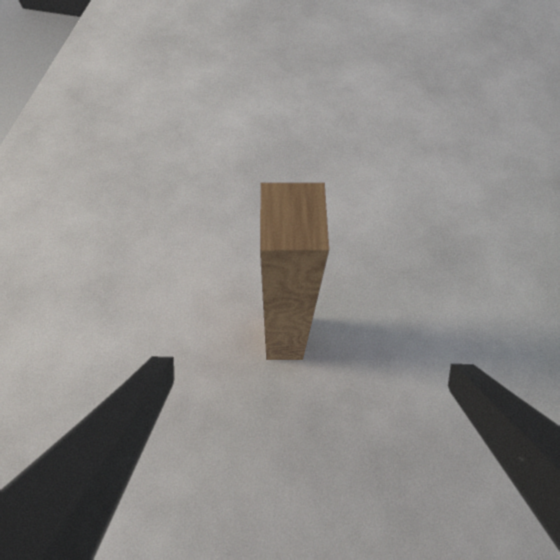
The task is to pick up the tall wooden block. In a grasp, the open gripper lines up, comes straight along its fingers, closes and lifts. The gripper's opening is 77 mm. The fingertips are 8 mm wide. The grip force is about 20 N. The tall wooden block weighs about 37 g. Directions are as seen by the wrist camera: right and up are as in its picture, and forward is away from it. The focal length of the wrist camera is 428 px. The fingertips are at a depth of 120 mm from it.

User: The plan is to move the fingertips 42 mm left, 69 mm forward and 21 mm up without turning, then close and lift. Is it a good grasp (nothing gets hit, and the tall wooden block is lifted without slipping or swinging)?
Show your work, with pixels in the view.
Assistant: Open fingertips: (118, 288) and (293, 293)
Their height above the table: 59 mm
Way in: a finger hits the tall wooden block at (295, 304).
Answer: No

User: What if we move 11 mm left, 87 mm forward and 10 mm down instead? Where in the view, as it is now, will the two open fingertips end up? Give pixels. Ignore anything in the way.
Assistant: (195, 352) and (355, 356)

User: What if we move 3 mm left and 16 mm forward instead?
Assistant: (177, 357) and (420, 363)
